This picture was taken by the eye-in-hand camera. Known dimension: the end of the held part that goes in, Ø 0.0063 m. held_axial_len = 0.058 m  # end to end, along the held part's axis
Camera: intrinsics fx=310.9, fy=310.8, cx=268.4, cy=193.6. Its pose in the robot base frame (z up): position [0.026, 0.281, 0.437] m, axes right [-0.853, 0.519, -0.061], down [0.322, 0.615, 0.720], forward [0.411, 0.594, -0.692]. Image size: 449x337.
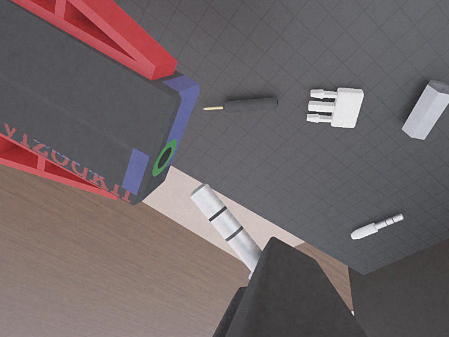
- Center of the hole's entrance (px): (164, 157)
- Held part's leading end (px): (197, 188)
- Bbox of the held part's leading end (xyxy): [190, 183, 203, 193]
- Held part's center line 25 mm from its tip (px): (251, 254)
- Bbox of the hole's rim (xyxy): [157, 146, 171, 168]
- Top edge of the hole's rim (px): (171, 147)
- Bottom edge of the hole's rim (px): (158, 168)
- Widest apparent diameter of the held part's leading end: 15 px
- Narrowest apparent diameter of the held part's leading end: 1 px
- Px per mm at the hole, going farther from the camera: 1.0
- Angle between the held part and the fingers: 84.6 degrees
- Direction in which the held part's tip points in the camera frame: [-0.62, -0.78, -0.07]
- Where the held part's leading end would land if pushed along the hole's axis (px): (161, 168)
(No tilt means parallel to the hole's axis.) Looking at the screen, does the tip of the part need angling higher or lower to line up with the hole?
Lower
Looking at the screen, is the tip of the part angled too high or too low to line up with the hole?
Too high
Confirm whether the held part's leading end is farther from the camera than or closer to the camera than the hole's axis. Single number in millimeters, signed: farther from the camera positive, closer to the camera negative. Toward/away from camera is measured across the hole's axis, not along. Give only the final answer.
3.2
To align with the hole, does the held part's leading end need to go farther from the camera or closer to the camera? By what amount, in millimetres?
Closer, 3.2 mm
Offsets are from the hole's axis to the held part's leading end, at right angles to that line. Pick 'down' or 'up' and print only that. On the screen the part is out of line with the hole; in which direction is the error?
down
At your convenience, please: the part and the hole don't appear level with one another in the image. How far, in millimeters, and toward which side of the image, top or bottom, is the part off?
Toward the bottom, 3.1 mm
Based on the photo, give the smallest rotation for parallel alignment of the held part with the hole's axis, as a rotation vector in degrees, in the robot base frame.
[-10, -11, 15]
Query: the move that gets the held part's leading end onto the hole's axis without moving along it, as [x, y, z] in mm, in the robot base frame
[-3.7, -2.5, -0.1]
